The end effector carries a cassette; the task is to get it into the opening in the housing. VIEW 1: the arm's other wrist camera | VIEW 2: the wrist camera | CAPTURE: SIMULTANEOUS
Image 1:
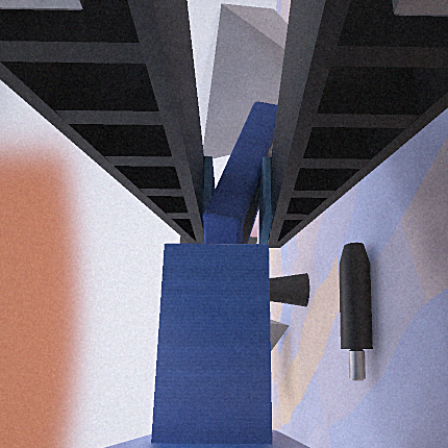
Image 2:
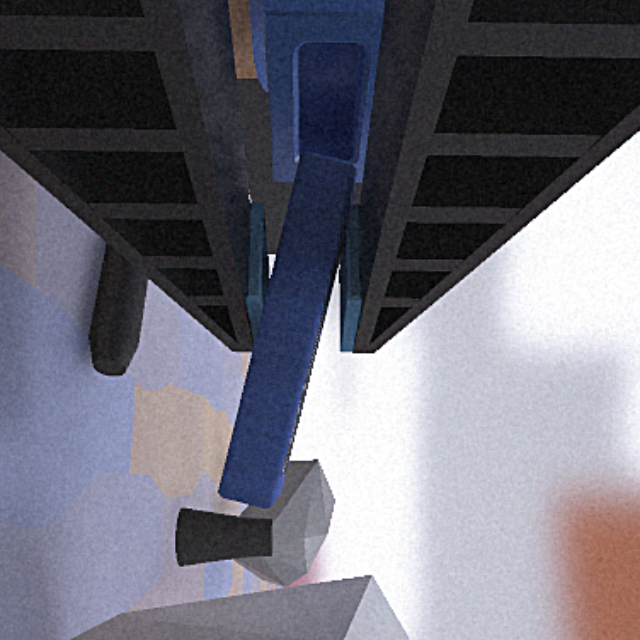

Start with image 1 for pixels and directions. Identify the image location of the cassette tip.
(220, 250)
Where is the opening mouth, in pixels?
(220, 274)
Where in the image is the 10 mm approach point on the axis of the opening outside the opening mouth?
(221, 235)
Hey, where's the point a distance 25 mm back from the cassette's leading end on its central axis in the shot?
(243, 190)
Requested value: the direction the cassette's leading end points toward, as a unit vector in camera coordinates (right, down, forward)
[-0.24, 0.80, -0.55]
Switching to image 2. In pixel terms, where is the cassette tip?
(329, 184)
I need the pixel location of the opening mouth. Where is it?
(328, 112)
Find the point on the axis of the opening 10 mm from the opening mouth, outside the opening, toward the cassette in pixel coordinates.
(329, 163)
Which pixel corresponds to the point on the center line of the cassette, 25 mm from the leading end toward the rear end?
(293, 328)
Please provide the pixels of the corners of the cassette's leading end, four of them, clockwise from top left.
(305, 150), (354, 162), (348, 212), (309, 202)
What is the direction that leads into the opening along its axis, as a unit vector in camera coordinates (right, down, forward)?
[0.01, -0.97, 0.26]
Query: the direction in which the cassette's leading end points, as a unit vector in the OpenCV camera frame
[0.25, -0.97, -0.06]
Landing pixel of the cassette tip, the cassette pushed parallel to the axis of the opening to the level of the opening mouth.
(329, 142)
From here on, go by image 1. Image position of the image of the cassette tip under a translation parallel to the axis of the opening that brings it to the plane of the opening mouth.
(220, 283)
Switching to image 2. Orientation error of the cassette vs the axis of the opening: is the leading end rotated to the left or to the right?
right
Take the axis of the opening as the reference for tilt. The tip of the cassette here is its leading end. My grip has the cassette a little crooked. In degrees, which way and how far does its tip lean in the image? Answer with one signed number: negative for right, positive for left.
-15°
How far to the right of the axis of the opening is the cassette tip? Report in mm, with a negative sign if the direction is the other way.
0.0
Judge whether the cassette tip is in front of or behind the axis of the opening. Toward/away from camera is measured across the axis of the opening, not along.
behind
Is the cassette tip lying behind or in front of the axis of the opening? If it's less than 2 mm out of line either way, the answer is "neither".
behind
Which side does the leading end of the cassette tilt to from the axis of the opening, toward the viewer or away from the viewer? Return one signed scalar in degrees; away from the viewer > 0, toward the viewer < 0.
-18
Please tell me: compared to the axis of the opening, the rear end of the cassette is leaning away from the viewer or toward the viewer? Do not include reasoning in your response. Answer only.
away
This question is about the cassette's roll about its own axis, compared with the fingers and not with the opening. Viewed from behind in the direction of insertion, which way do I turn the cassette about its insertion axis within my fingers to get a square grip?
Clockwise
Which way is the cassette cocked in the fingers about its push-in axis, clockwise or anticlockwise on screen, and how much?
anticlockwise, 2°
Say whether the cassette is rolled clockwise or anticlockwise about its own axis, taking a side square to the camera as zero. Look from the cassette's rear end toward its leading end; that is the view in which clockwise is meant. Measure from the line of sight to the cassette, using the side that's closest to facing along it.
anticlockwise
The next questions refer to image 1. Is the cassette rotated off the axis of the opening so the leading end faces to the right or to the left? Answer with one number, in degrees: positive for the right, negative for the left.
-15
